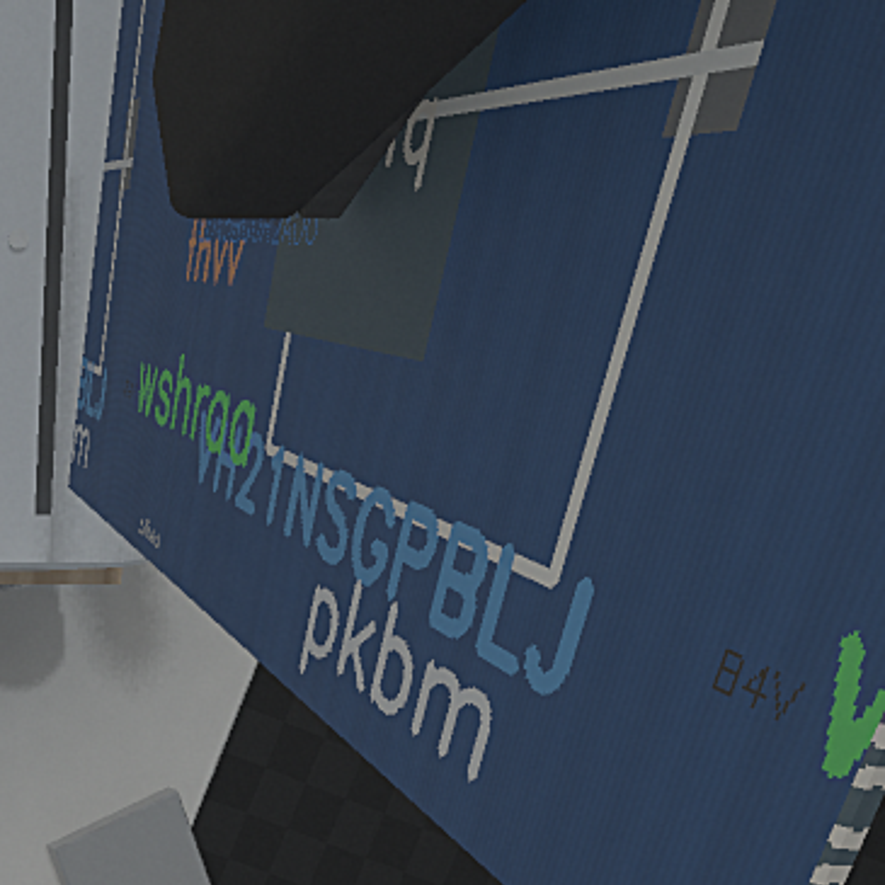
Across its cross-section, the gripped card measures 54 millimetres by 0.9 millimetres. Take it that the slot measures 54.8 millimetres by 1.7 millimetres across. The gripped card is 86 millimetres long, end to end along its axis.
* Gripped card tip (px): (107, 177)
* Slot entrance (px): (54, 239)
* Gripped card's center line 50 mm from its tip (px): (374, 140)
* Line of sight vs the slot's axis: 20 degrees
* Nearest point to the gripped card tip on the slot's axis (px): (96, 187)

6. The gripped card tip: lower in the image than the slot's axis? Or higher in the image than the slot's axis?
Higher

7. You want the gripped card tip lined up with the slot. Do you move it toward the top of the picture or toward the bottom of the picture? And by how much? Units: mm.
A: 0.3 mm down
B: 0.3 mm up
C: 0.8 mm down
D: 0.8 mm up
C

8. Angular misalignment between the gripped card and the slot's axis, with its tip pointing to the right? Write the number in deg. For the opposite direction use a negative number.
0

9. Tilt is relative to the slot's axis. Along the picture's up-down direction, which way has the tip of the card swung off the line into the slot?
Upward

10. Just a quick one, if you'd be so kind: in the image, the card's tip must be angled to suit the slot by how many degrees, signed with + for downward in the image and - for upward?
+16°
